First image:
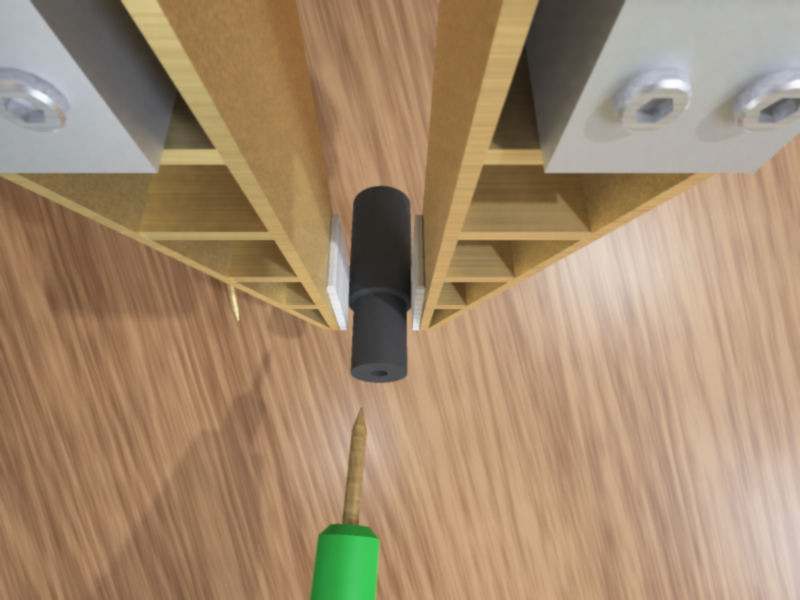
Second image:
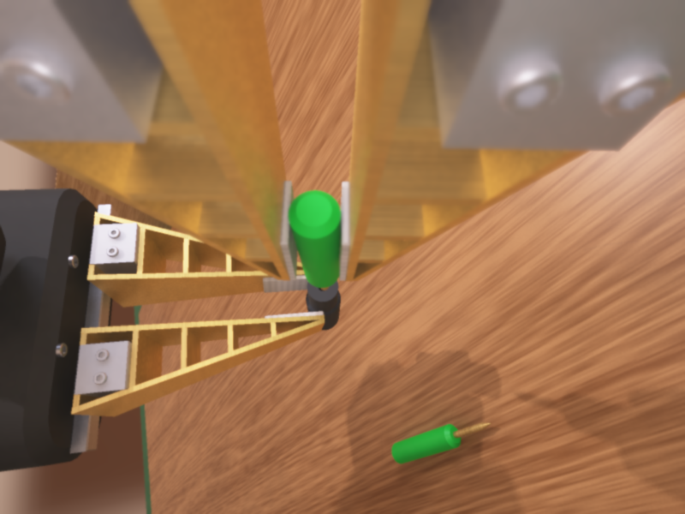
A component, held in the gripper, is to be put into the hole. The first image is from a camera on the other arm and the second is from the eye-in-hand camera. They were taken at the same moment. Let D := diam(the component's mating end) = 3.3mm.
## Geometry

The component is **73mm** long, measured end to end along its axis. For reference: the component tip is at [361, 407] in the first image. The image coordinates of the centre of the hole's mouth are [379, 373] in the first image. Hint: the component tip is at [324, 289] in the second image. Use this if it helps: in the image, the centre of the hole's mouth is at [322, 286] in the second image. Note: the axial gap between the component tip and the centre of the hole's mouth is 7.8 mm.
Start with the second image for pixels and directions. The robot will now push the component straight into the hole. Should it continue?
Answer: No. Swing the component's rear end 3.6° farther from the camera, pivoting on its tip. Move the component 0.8 mm left and 3.7 mm farther from the camera. Then slide it straight in.
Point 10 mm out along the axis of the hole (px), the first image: [378, 416]
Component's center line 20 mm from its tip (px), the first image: [352, 505]
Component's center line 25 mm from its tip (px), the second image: [322, 271]
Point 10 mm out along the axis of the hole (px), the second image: [322, 278]
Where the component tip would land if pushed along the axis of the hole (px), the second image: [325, 295]
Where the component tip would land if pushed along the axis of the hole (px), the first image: [362, 374]

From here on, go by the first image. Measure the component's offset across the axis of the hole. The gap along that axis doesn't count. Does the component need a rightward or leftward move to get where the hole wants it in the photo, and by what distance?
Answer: Rightward, 3.7 mm

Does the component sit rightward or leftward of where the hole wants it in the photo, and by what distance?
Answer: Leftward, 3.7 mm
